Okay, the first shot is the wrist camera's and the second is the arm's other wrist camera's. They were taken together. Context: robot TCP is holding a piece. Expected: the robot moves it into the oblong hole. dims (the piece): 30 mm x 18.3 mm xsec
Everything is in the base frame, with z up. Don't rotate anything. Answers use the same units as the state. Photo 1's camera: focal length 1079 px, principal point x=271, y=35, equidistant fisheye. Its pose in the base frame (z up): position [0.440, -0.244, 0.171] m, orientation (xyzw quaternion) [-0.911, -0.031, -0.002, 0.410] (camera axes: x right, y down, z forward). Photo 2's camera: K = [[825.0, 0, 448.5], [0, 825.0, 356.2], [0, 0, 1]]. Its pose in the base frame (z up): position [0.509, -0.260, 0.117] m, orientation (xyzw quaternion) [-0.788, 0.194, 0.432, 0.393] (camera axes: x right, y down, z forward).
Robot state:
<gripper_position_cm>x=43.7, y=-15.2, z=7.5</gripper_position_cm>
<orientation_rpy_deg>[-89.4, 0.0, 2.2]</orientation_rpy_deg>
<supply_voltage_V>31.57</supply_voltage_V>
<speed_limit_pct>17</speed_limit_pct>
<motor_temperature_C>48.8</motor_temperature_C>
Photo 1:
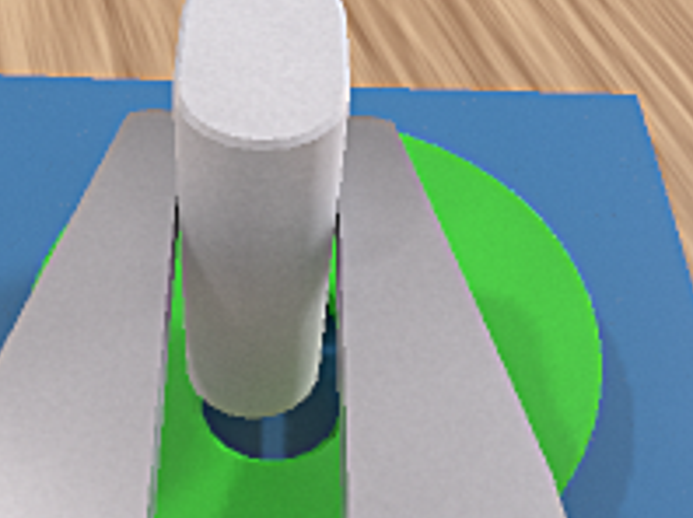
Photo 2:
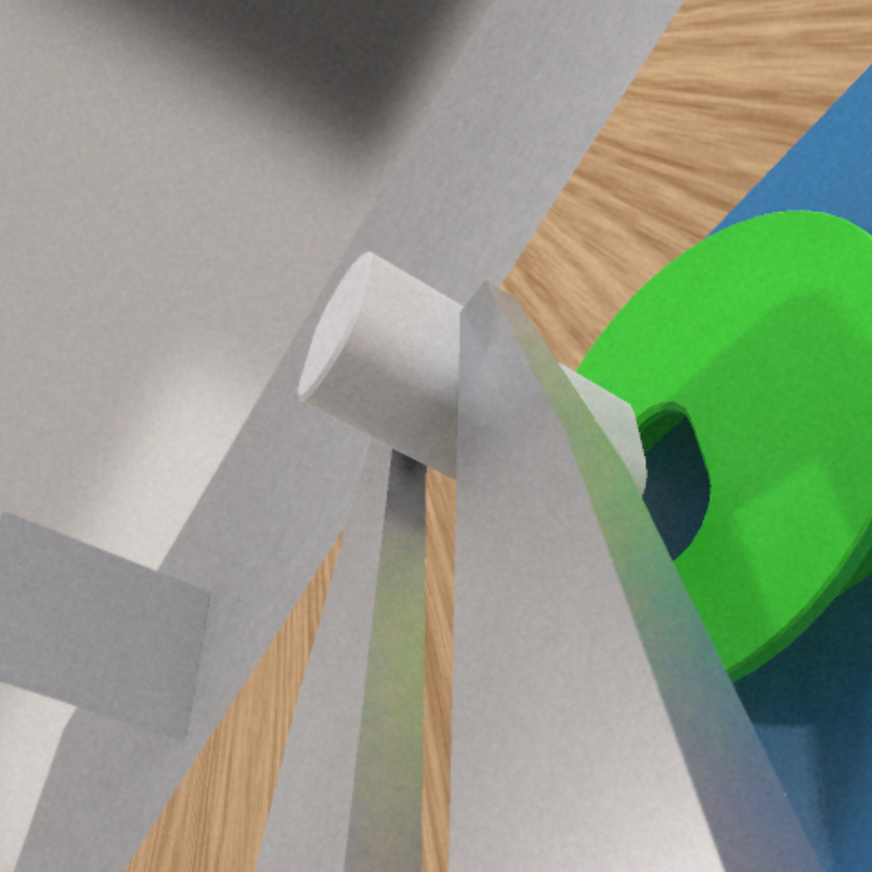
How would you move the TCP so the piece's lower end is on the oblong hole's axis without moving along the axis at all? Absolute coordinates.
x=44.0, y=-15.2, z=7.5

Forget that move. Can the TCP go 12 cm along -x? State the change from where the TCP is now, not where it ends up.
x=-12.0, y=0.0, z=0.0
